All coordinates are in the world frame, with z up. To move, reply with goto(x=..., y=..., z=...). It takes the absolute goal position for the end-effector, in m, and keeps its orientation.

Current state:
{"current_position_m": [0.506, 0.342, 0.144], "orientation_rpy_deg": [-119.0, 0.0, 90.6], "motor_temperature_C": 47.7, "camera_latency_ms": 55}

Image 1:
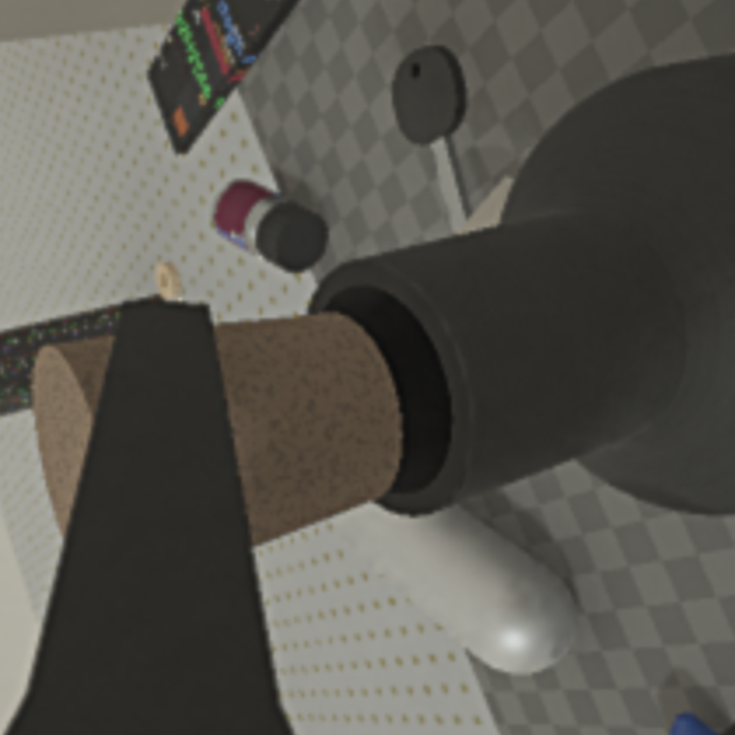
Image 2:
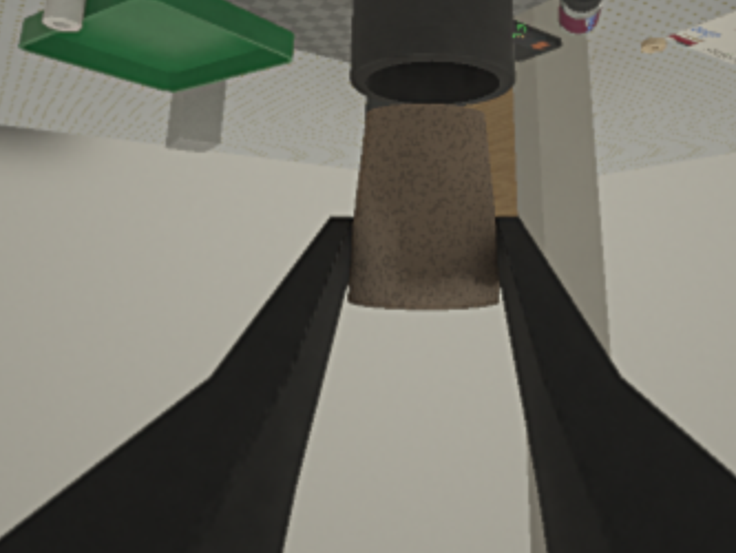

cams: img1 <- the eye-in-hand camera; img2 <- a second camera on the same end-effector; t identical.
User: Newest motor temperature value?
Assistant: 47.7 C

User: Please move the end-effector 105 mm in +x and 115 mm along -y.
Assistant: goto(x=0.611, y=0.227, z=0.144)
